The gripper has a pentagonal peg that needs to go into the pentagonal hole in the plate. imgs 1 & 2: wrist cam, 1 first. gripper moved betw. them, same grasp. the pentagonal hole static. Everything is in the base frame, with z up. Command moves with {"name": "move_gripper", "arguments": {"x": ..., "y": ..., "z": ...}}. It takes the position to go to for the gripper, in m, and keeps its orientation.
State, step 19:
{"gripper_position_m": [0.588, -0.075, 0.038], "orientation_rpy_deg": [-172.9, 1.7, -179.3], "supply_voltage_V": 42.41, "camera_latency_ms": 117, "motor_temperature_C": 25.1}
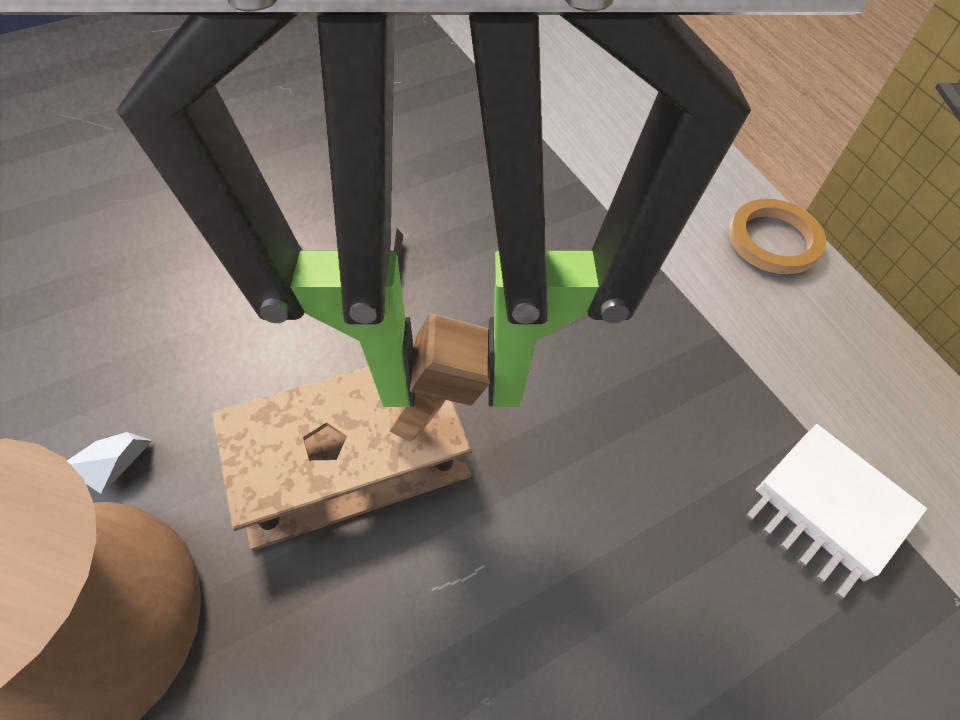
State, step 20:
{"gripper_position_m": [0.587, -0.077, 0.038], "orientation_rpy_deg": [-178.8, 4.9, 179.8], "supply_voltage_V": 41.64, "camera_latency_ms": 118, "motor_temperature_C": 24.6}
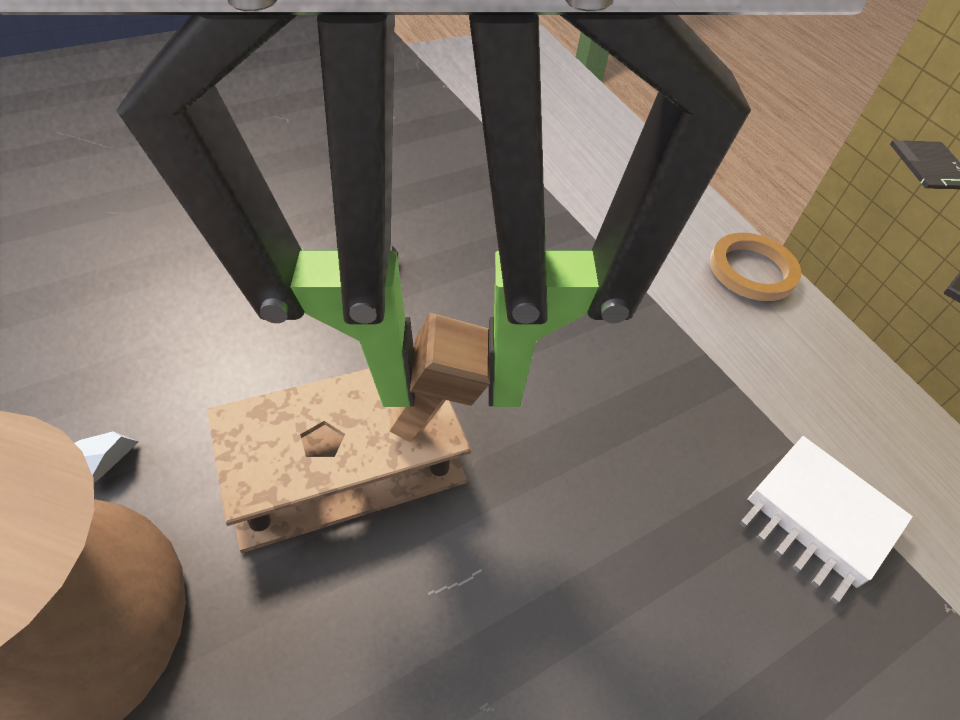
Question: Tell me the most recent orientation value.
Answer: [-178.8, 4.9, 179.8]

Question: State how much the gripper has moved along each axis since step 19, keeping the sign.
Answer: [-0.001, -0.002, 0.000]

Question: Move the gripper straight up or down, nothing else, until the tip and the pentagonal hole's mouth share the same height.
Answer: {"name": "move_gripper", "arguments": {"x": 0.587, "y": -0.077, "z": 0.035}}
